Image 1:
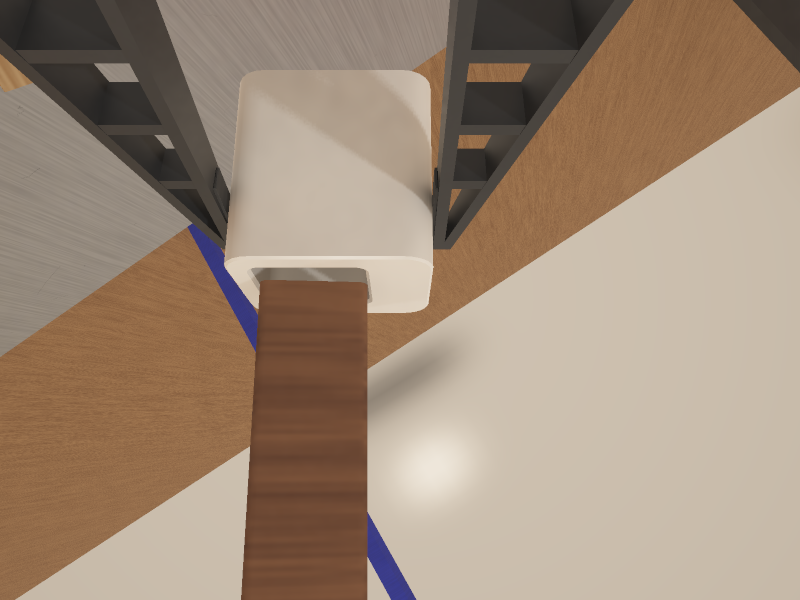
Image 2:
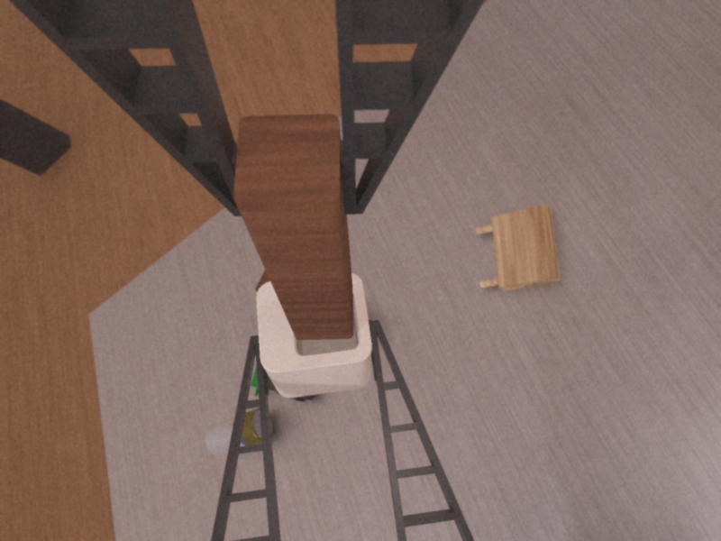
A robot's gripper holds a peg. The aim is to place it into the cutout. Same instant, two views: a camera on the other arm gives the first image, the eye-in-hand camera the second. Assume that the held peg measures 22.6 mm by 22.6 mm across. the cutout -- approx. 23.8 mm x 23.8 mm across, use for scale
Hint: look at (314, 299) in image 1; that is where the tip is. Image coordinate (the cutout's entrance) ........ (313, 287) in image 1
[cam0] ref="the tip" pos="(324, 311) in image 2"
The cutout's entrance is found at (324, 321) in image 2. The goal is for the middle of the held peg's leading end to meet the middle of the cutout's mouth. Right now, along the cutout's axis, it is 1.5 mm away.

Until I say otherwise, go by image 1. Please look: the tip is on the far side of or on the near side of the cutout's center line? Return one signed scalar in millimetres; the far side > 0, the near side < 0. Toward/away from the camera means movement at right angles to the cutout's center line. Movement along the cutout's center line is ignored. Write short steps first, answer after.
Image 1: tip at (314, 299), cutout at (313, 287)
Image 2: tip at (324, 311), cutout at (324, 321)
Let g be the gap along the axis, d the offset away from image 1's camera, and s the offset to the right in image 1
s ≈ 0.3 mm
In image 1 it looks 2.7 mm out along the axis: 0.95 g + 0.32 d = 2.7
In image 2 it looks 4.0 mm out along the axis: 0.34 g + 0.92 d + 0.18 s = 4.0
Solving: g = 1.6 mm, d = 3.7 mm
Answer: 3.7
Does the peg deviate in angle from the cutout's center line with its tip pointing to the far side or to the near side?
far side
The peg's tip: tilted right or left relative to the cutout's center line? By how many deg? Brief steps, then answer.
Tip at (314, 299)
50 mm back along its center line: (307, 534)
If it were straight, that would be at (304, 534)
The difference has a component of 3.2 px right
At about 5.02 px/mm, that's 3.2 / 5.02 = 0.6 mm
Its rear end leans asin(0.6 / 50) = 1° that way, so its tip points left
Answer: left, 1°
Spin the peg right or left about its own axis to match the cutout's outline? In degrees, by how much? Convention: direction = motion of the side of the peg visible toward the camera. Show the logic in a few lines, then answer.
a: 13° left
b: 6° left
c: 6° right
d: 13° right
Across its tip, its midline runs from (263, 298) to (364, 300)
Matched to the cutout, that would run from (264, 300) to (364, 298)
So it's rolled about 6° right
Answer: b
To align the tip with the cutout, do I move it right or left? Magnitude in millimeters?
left, 0.3 mm
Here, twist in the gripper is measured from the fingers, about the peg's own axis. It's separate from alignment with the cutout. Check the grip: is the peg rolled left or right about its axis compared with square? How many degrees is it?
0°
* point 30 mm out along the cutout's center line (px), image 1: (307, 424)
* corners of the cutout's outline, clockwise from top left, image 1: (247, 268), (364, 268), (370, 303), (270, 303)
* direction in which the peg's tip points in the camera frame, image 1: [-0.02, -0.94, 0.34]
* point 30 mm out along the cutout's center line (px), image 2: (319, 292)
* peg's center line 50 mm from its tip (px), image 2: (312, 260)
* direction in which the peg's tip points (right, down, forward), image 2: [0.02, 0.38, 0.93]
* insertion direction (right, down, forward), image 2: [0.00, 0.41, 0.91]
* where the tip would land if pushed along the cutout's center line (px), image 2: (324, 312)
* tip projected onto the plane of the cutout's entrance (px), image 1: (314, 292)
